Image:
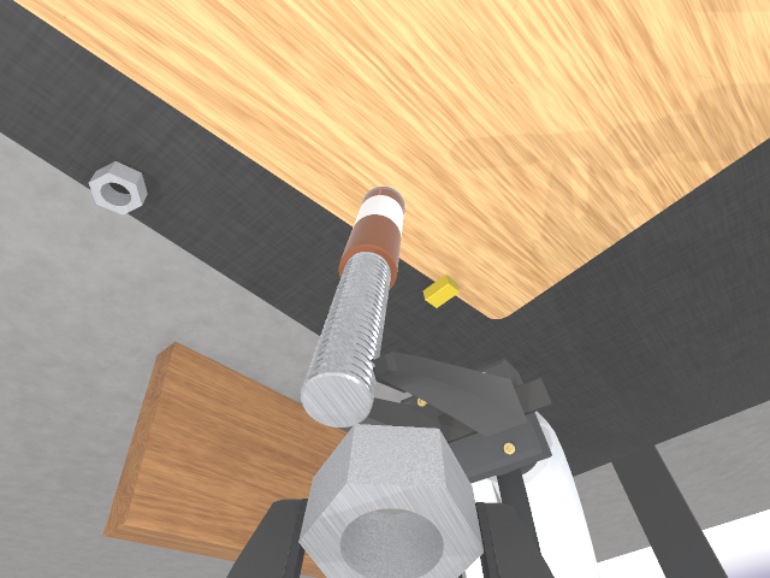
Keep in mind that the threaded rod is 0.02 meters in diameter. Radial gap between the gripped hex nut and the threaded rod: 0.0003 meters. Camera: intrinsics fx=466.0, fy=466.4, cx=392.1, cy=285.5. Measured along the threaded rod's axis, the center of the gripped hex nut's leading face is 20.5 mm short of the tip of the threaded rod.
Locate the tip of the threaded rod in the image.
[336, 402]
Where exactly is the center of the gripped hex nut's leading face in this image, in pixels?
[392, 481]
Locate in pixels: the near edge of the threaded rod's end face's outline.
[339, 376]
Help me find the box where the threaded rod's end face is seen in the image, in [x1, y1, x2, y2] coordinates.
[302, 375, 369, 427]
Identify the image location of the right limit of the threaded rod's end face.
[369, 407]
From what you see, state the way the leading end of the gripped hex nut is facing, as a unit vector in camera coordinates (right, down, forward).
[0.01, -0.38, 0.92]
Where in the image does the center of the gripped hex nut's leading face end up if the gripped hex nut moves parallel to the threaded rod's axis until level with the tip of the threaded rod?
[397, 418]
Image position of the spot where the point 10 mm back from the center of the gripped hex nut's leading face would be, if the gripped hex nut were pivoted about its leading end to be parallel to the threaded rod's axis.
[390, 520]
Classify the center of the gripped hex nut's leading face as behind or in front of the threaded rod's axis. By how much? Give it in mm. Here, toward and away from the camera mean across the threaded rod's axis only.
2.3 mm behind
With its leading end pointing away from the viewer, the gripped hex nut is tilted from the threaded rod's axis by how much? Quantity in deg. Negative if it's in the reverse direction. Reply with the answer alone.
6
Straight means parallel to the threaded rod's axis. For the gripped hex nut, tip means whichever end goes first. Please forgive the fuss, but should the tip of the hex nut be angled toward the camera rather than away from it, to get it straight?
Yes
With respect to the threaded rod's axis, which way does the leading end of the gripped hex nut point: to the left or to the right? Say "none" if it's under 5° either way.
none
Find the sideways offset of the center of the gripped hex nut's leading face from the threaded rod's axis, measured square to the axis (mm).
17.1
